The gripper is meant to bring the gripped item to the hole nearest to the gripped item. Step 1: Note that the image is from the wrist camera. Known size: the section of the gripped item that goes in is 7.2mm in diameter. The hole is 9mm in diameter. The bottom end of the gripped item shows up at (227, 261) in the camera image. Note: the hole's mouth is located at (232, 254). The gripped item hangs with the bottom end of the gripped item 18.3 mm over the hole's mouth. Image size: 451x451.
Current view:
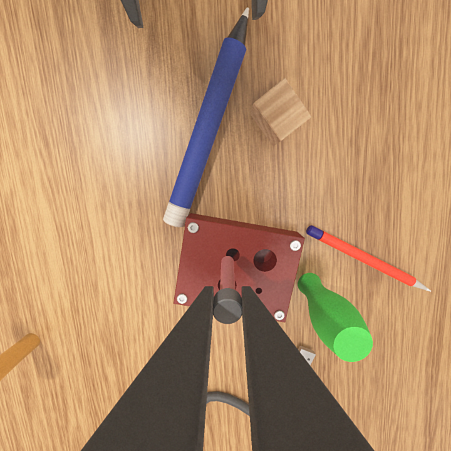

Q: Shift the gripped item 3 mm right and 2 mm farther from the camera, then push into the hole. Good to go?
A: Not yet. Swing the gripped item's tail end 9° closer to the camera, pivoting on its tip. Then make that move, and slide it straight in.
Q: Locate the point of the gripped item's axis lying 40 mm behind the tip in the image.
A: (227, 303)
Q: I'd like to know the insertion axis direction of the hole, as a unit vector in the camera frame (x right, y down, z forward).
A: [0.01, -0.18, 0.98]
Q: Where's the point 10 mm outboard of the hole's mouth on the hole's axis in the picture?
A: (232, 259)
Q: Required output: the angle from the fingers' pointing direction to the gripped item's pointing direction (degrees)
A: 0°
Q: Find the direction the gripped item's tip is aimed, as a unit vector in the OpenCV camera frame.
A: [0.00, -0.32, 0.95]
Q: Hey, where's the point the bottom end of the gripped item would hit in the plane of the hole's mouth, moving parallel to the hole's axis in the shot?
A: (227, 252)
